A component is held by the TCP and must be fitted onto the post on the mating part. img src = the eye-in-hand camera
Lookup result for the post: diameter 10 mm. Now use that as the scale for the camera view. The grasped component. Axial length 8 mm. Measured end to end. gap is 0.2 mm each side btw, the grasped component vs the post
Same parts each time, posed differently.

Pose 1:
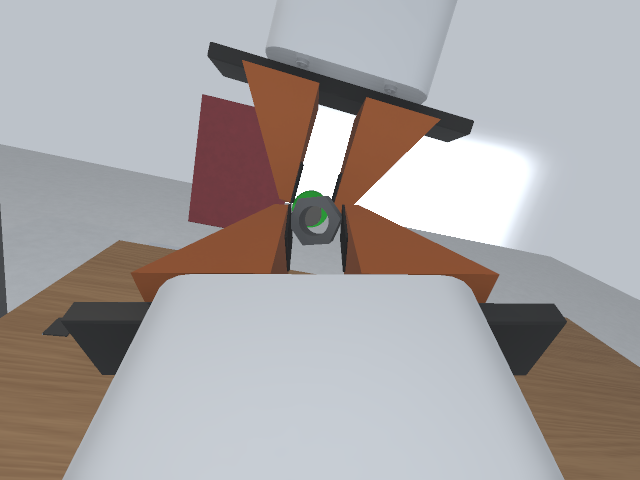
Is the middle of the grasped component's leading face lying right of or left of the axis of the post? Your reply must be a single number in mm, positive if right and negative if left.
4
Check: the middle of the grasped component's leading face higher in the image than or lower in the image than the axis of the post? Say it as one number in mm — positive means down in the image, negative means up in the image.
2
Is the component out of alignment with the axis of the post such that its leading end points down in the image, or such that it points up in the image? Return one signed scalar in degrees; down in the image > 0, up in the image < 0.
1.5
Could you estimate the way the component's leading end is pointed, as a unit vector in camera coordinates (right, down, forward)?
[0.20, -0.12, 0.97]
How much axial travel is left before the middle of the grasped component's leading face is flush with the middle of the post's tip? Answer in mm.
Hard to tell when looking along the axis: roughly 0 to 13 mm. A side view would help.

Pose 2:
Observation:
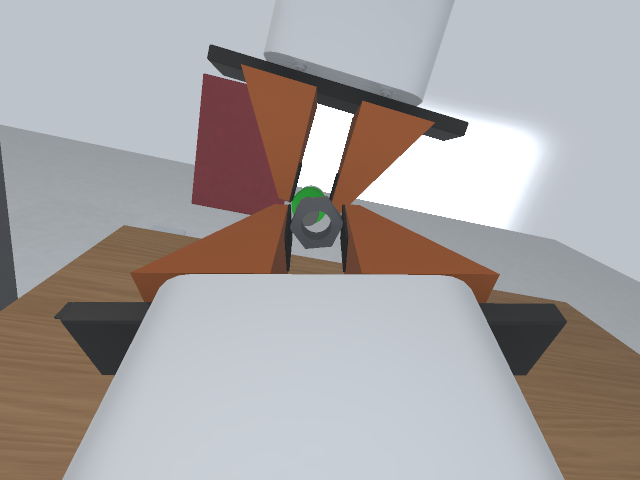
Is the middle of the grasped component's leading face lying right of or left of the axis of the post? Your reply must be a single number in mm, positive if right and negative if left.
4
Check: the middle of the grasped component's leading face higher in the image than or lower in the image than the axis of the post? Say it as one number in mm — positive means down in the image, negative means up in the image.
0
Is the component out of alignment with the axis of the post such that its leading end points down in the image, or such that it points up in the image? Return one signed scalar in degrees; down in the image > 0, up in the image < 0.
-7.6
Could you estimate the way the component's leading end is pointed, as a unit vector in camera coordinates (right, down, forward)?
[-0.01, -0.33, 0.94]
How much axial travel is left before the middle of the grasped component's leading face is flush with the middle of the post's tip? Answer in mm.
Hard to tell when looking along the axis: roughly 5 to 19 mm. A side view would help.

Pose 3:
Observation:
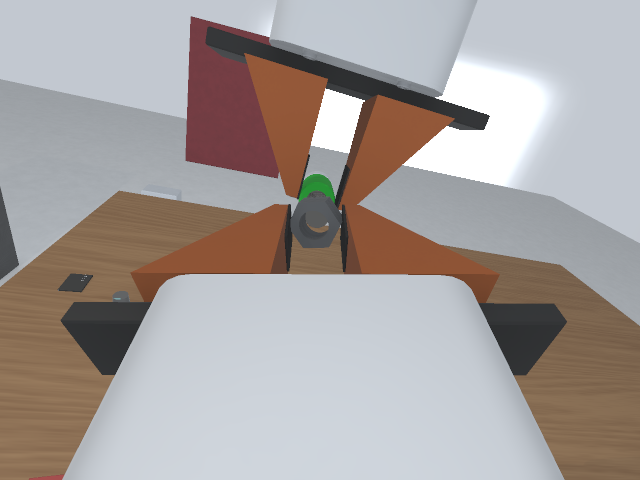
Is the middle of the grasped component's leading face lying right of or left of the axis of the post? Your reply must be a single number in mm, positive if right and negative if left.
1
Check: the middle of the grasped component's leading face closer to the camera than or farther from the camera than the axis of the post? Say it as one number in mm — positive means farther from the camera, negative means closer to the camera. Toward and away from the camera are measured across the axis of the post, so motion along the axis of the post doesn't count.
-1
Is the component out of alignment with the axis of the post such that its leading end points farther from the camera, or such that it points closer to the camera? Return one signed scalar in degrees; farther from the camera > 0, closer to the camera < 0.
0.2
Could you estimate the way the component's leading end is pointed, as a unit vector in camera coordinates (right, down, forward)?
[0.21, -0.33, 0.92]
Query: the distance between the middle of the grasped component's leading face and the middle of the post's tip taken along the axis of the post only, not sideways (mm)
8 mm

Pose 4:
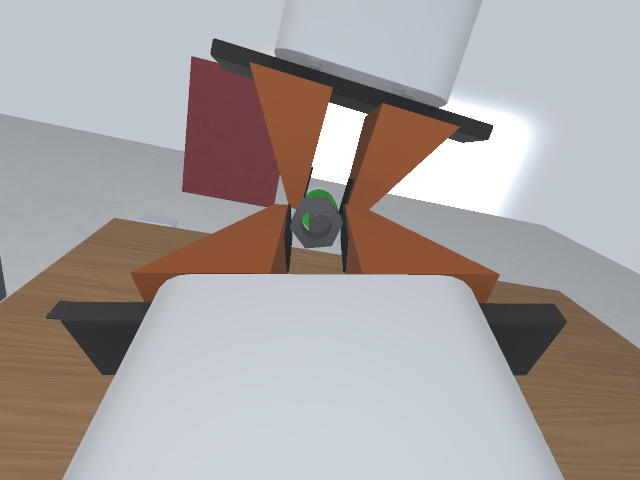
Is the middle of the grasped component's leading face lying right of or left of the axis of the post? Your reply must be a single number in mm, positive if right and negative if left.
-2
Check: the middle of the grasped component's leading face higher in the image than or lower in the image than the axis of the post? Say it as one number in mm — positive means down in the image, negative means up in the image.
-3
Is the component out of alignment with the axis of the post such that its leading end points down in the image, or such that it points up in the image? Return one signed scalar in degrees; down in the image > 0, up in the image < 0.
-3.2
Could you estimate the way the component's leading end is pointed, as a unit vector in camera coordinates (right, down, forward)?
[-0.01, -0.30, 0.95]
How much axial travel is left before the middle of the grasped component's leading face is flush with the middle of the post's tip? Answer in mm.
Hard to tell when looking along the axis: roughly 0 to 8 mm. A side view would help.

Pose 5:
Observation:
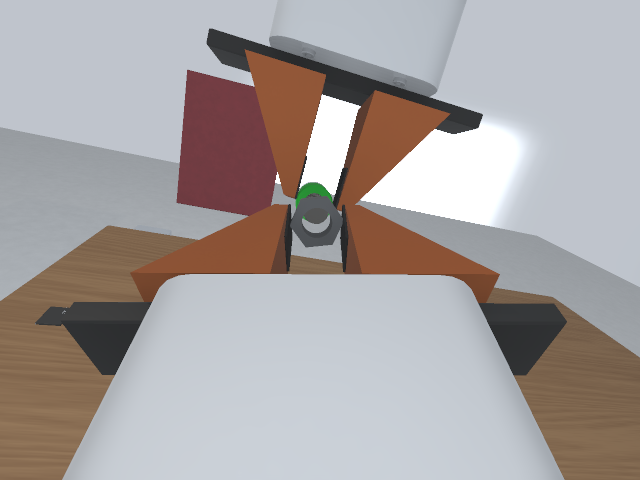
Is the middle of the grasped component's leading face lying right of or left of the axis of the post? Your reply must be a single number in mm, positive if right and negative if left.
0
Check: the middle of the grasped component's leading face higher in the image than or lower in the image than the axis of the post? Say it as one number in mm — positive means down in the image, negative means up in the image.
2
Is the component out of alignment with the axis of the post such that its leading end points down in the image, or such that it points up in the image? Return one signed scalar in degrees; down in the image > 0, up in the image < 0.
-0.4
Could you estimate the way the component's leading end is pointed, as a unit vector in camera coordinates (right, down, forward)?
[-0.05, -0.22, 0.97]
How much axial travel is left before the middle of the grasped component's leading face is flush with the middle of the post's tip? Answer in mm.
Hard to tell when looking along the axis: roughly 0 to 11 mm. A side view would help.

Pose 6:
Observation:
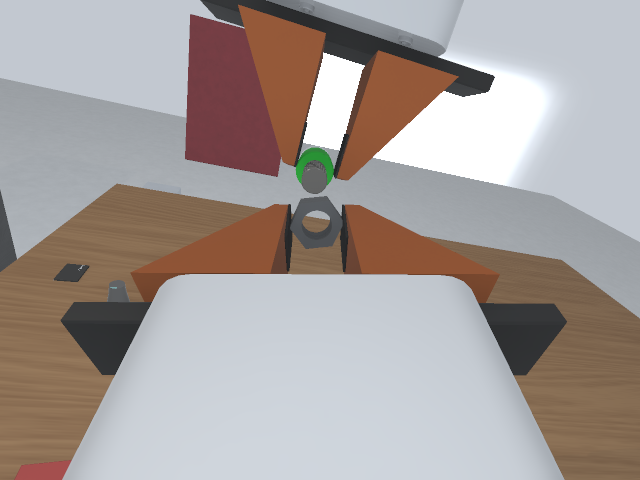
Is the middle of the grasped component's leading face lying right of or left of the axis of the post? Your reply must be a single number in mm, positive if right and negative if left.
1
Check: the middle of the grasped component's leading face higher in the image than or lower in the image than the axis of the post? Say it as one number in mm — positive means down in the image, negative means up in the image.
12
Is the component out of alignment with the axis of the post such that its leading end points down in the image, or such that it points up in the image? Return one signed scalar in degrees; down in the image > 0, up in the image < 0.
0.5
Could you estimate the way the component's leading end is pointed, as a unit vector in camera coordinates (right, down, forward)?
[-0.05, -0.33, 0.94]
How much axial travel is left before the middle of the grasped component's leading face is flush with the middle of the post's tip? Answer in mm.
Hard to tell when looking along the axis: roughly 0 to 13 mm. A side view would help.

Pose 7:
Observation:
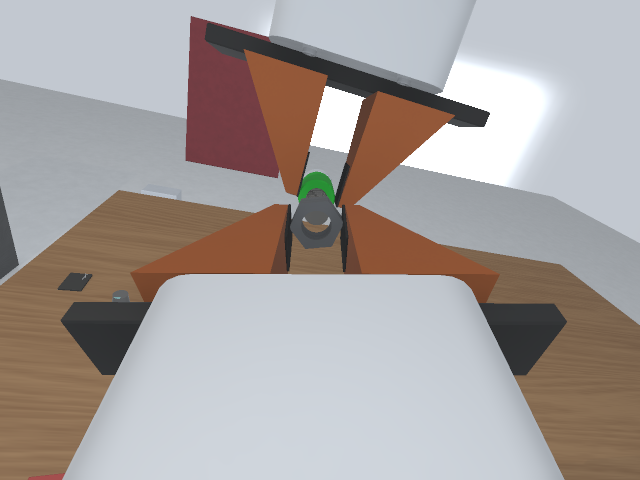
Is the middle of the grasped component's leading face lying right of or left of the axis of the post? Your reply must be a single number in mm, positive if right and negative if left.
0
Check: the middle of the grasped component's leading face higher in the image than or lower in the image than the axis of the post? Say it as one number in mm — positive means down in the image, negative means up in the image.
0
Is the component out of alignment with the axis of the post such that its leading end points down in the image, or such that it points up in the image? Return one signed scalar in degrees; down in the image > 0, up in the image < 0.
0.0
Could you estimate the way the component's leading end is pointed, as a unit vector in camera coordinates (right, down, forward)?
[-0.01, -0.33, 0.94]
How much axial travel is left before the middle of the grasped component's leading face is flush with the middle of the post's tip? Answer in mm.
Hard to tell when looking along the axis: roughly 0 to 13 mm. A side view would help.
